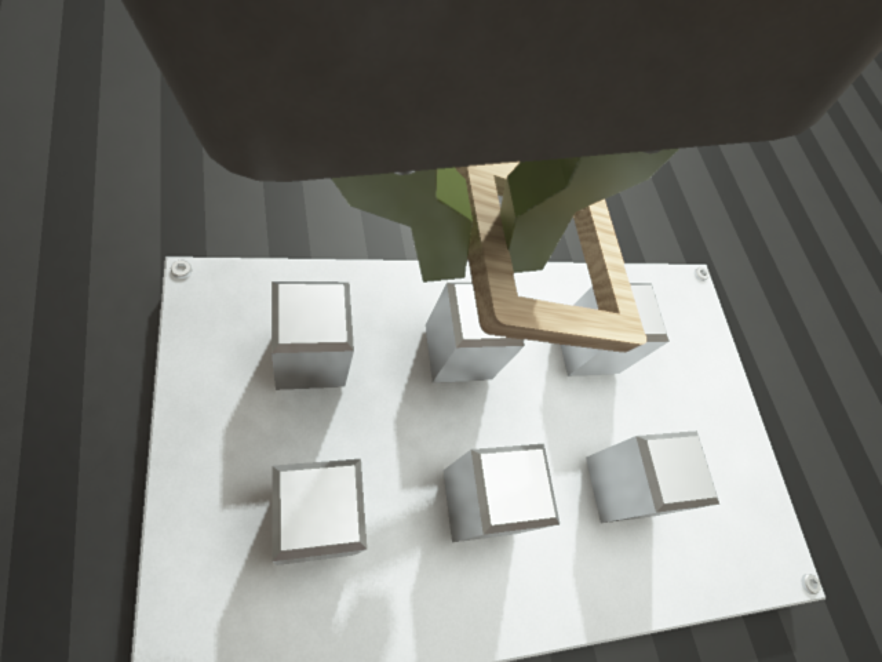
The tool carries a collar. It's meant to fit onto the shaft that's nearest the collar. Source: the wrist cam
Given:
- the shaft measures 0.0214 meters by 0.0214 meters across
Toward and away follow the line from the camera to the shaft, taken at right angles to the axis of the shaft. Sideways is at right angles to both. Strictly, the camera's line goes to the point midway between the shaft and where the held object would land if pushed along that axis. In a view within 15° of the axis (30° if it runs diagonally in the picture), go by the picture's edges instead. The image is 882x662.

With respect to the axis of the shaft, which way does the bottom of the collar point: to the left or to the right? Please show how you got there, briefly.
Bottom at [541, 257]
10 mm back along its center line: [570, 235]
If it were straight, that would be at [559, 234]
The difference has a component of 10.0 px to the right
At about 4.47 px/mm, that's 10.0 / 4.47 = 2.2 mm
Its rear end leans asin(2.2 / 10) = 13° that way, so its bottom points to the left
Final answer: left
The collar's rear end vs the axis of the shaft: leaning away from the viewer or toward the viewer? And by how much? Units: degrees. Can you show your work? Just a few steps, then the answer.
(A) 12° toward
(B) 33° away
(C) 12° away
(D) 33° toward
Bottom at [541, 257]
10 mm back along its center line: [570, 235]
If it were straight, that would be at [559, 234]
The difference has a component of 7.2 px away from the viewer
At about 3.38 px/mm, that's 7.2 / 3.38 = 2.1 mm
Its rear end leans asin(2.1 / 10) = 12° that way, so its bottom points toward the viewer
Final answer: C
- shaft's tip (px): [487, 310]
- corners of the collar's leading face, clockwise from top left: [449, 157], [586, 202], [629, 354], [479, 334]
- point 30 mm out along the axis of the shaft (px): [524, 258]
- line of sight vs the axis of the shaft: 32°
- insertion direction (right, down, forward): [-0.24, 0.41, 0.88]
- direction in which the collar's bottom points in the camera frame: [-0.52, 0.41, 0.75]
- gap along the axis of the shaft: 35.0 mm
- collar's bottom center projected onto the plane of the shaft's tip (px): [494, 319]
